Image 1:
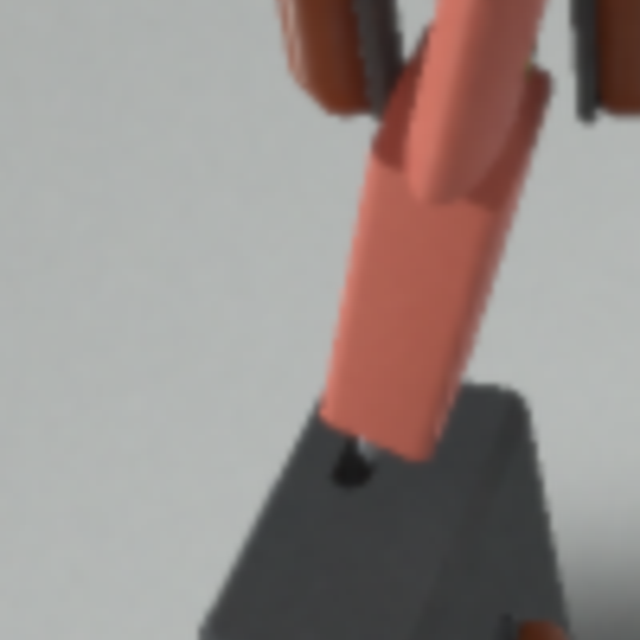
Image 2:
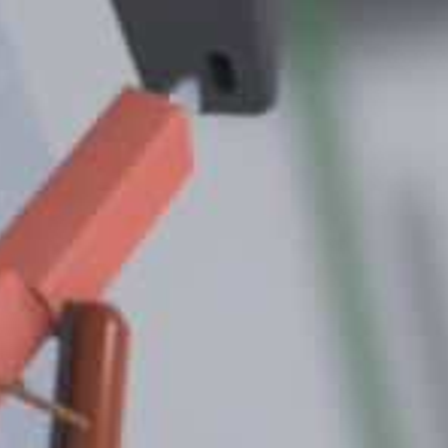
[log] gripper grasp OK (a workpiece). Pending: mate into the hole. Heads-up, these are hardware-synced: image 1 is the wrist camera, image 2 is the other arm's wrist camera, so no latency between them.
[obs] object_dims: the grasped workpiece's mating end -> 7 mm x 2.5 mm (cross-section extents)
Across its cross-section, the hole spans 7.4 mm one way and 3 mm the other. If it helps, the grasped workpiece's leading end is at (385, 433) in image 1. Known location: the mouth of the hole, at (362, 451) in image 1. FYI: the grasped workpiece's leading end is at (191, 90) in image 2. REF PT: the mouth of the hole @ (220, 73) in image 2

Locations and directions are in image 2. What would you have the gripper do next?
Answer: Tilt the workpiece's back end 25° right and 5° farther from the camera, pivoting on its tip. Move the workpiece 3 mm right and 1 mm farther from the camera. Then guide it straight in.

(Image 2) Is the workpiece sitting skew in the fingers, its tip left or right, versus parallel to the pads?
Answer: Right

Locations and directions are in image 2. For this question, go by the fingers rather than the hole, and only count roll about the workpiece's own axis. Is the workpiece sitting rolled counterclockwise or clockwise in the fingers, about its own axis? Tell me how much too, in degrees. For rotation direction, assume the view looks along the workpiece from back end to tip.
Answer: 13° clockwise
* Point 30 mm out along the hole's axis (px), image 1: (243, 40)
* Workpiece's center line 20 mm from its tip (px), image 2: (88, 221)
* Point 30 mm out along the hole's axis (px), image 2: (196, 325)
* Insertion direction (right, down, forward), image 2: [0.05, -0.95, 0.31]
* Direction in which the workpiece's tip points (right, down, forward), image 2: [0.45, -0.78, 0.43]
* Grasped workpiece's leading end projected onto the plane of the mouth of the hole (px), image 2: (194, 66)
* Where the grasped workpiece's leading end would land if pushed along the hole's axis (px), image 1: (394, 467)
